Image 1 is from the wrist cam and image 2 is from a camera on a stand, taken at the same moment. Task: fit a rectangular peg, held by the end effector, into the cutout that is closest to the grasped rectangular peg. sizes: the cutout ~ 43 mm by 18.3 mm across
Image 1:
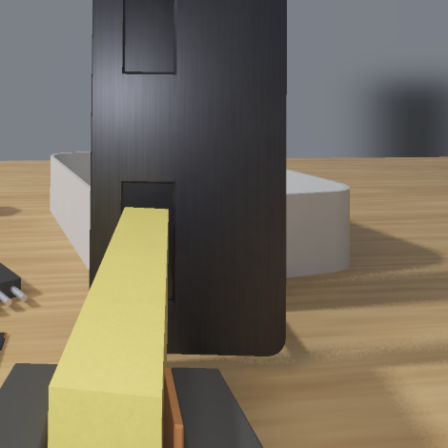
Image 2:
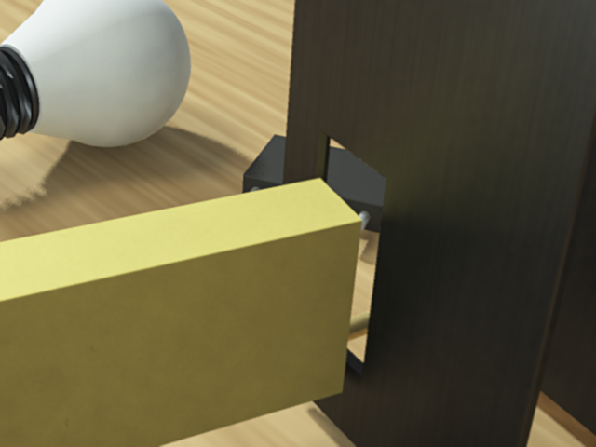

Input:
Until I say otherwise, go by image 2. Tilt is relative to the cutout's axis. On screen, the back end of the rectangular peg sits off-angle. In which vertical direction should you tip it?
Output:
Down

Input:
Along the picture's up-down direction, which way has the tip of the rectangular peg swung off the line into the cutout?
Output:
Downward

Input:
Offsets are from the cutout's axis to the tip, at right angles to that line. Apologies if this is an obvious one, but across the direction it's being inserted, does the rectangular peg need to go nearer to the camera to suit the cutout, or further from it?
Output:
nearer

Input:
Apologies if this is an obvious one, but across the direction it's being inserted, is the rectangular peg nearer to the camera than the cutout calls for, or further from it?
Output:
further

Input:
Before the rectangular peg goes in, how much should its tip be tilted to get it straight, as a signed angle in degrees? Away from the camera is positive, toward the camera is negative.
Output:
+5°
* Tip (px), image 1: (145, 263)
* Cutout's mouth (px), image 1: (147, 242)
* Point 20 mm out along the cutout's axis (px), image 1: (151, 261)
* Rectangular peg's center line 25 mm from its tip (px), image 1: (141, 292)
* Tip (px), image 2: (331, 287)
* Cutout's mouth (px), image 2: (341, 255)
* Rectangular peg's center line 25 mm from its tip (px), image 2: (214, 317)
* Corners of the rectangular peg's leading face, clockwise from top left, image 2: (320, 178), (362, 219), (342, 392), (304, 345)
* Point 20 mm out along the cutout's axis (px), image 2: (252, 285)
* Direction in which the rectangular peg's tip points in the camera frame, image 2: [0.89, -0.19, 0.42]
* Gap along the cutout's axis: 1.1 mm
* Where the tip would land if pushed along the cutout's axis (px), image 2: (336, 286)
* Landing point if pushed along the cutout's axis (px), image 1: (145, 262)
